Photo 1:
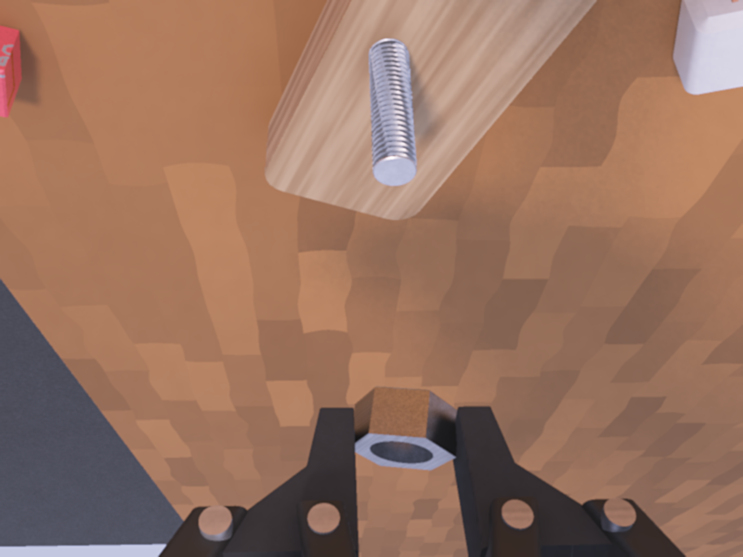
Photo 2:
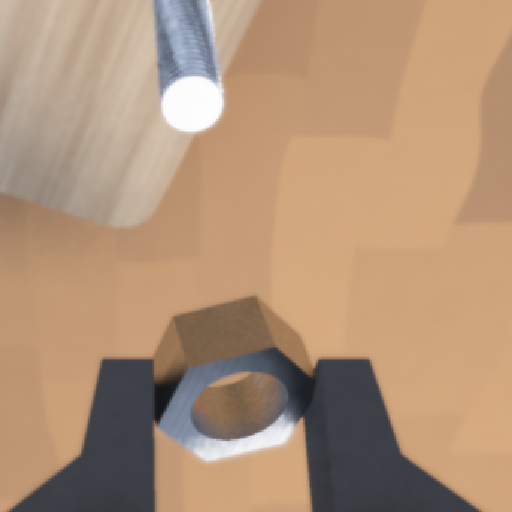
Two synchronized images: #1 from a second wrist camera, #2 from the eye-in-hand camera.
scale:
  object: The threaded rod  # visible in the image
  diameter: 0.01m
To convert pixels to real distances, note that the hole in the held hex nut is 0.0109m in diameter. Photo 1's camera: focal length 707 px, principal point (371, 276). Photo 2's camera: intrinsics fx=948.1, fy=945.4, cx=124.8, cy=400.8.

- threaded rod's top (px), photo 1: (394, 172)
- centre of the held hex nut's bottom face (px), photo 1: (406, 406)
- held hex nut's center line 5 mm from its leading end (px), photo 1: (403, 433)
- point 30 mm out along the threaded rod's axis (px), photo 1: (401, 290)
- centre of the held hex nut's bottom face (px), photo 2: (221, 353)
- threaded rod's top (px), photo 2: (192, 104)
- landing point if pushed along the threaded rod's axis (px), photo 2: (193, 106)
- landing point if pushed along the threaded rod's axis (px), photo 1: (394, 171)
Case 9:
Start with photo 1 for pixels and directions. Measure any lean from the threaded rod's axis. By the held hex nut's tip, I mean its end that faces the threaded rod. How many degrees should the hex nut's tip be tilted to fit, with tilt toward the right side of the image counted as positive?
-9°
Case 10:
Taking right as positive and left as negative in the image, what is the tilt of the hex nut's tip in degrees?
9°
